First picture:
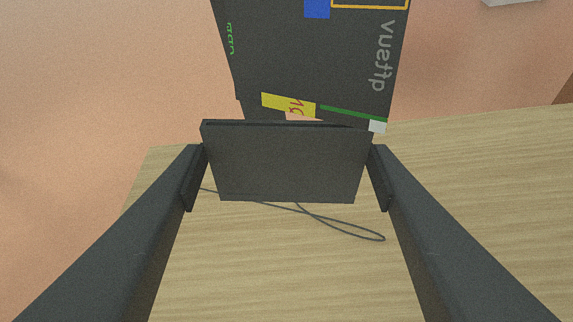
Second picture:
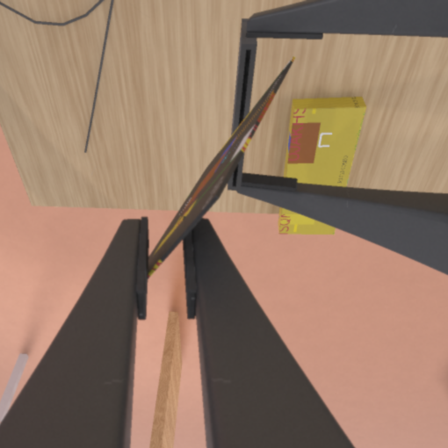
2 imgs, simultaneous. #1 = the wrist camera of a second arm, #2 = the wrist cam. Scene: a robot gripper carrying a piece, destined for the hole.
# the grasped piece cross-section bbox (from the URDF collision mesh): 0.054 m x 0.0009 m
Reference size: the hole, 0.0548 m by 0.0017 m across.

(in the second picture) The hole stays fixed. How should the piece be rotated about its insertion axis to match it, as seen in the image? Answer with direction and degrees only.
counterclockwise 30 degrees

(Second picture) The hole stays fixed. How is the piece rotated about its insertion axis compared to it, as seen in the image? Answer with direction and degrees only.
clockwise 30 degrees

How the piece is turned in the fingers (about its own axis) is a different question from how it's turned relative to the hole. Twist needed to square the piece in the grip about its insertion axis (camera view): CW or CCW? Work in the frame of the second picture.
CCW

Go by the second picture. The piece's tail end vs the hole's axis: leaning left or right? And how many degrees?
left, 14 degrees

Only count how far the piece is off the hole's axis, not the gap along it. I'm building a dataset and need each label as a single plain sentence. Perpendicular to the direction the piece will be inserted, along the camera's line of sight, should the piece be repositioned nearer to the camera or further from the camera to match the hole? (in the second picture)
It should be repositioned further from the camera.

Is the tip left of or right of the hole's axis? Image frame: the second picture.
right
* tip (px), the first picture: (300, 114)
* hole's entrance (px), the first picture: (286, 125)
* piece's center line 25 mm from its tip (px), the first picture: (301, 30)
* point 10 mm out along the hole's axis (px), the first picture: (286, 100)
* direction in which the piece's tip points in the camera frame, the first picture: [0.02, 0.84, 0.54]
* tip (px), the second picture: (245, 119)
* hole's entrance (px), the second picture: (240, 125)
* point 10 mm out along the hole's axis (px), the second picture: (240, 136)
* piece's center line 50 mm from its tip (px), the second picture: (202, 189)
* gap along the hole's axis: 0.0055 m
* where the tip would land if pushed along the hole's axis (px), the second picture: (245, 113)
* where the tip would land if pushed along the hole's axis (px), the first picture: (300, 127)

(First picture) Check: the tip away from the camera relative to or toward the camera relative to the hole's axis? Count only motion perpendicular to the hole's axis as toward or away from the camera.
toward

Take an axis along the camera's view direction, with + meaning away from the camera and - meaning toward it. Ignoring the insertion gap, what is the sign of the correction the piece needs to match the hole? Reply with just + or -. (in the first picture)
+
